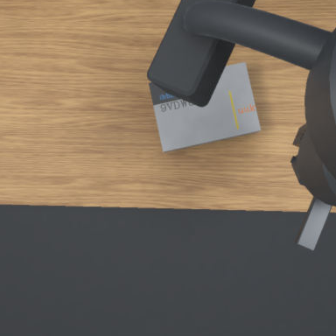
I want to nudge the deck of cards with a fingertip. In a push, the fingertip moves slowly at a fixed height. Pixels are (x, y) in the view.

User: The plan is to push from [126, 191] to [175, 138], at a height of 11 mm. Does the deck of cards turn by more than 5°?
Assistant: No
